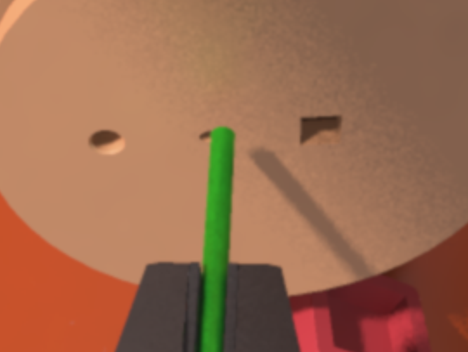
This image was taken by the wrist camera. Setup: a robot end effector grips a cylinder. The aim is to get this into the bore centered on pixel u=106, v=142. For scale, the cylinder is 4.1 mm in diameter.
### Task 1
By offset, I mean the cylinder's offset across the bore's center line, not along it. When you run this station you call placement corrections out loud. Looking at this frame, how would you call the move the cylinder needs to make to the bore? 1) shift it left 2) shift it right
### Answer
1
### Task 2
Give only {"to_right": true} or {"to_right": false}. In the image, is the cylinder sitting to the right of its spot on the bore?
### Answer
{"to_right": true}
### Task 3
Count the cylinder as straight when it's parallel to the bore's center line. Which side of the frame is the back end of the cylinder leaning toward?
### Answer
Left
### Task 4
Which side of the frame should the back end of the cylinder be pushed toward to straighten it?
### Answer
Right
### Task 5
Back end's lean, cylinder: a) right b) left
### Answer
b
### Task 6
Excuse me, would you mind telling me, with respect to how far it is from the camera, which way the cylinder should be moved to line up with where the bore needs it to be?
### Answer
Farther from the camera
